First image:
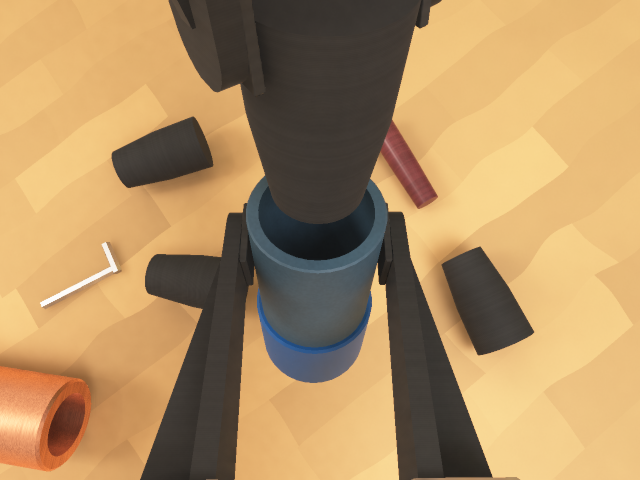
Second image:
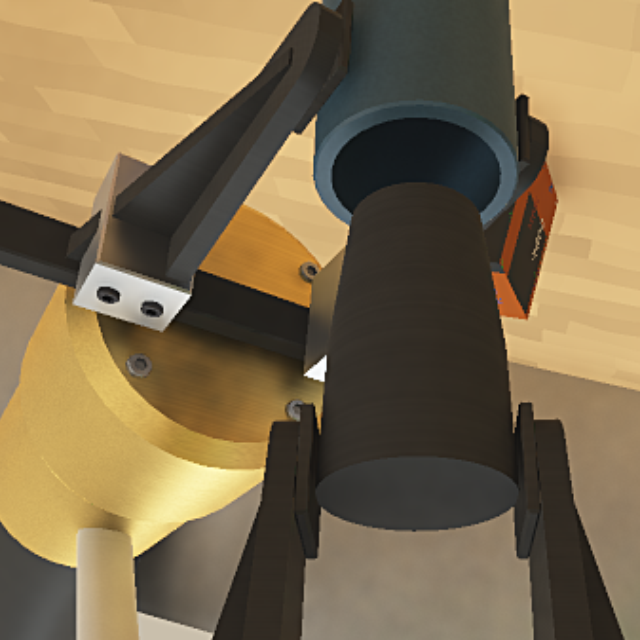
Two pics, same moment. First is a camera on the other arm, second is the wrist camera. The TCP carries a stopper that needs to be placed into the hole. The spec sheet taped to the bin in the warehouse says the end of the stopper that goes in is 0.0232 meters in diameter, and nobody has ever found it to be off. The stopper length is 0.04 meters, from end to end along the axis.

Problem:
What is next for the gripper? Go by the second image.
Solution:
It's lined up and straight, so push it straight in.
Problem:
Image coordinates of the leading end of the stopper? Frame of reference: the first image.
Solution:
(317, 185)
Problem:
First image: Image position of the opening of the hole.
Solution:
(316, 209)
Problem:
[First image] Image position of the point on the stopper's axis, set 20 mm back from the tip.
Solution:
(319, 104)
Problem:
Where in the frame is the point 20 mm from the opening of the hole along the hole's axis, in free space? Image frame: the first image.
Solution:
(318, 141)
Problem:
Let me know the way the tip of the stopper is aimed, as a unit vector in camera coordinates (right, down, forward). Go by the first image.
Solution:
[-0.02, 0.54, 0.84]
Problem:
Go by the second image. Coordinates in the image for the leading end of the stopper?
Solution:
(416, 226)
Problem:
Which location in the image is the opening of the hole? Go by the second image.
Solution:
(415, 180)
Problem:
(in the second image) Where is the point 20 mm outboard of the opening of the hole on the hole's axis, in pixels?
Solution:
(416, 299)
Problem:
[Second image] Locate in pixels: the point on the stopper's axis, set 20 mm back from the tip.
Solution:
(416, 351)
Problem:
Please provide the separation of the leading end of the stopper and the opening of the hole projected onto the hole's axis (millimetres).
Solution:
8.1 mm
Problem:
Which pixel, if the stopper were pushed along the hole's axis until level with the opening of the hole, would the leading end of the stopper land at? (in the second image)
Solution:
(415, 180)
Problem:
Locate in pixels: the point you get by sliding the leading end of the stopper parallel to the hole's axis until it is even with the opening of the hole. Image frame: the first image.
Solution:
(316, 209)
